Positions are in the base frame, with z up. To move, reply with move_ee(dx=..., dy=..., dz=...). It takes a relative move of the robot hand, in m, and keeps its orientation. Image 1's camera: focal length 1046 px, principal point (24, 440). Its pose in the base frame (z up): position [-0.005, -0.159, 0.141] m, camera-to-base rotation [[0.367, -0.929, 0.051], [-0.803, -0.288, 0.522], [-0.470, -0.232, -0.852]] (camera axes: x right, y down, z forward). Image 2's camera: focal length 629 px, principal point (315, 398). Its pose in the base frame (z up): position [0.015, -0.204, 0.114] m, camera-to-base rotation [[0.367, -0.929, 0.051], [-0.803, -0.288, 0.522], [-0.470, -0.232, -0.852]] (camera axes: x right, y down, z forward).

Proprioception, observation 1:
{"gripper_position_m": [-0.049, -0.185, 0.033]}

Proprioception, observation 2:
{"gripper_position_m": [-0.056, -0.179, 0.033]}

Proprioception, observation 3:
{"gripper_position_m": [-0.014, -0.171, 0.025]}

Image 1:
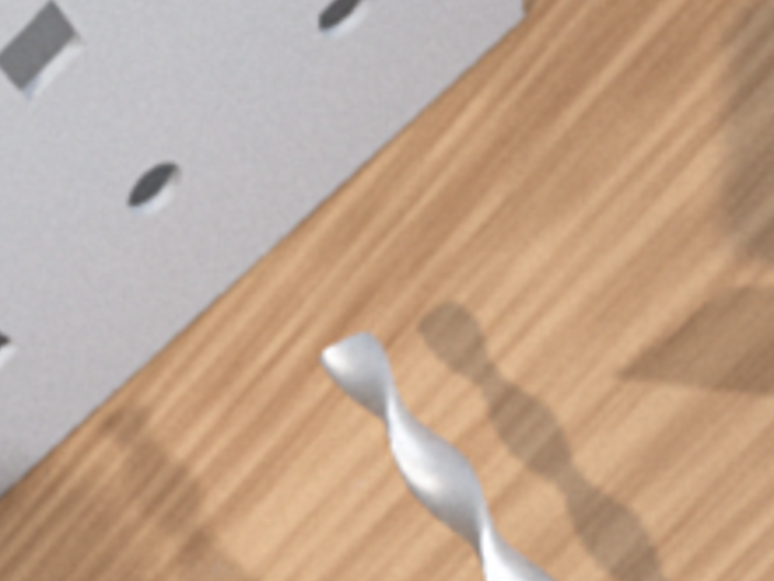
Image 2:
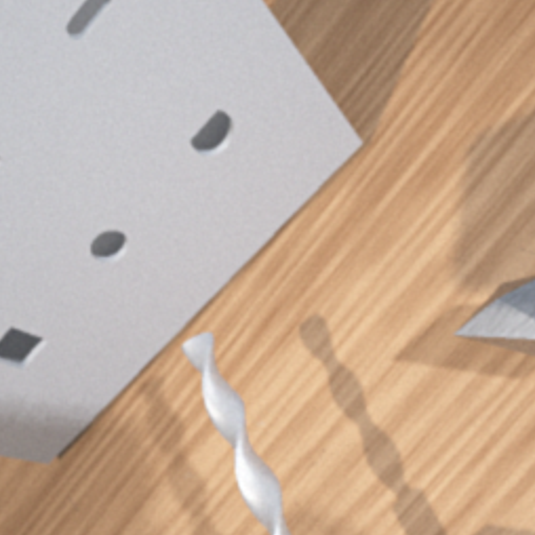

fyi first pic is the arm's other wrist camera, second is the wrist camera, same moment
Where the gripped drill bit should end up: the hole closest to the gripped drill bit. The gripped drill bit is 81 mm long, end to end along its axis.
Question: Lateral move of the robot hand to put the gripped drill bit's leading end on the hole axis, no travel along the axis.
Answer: move_ee(dx=-0.003, dy=0.002, dz=0.004)

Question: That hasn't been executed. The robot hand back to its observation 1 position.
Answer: move_ee(dx=-0.035, dy=-0.014, dz=0.008)

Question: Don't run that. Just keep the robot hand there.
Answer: move_ee(dx=0.000, dy=0.000, dz=0.000)
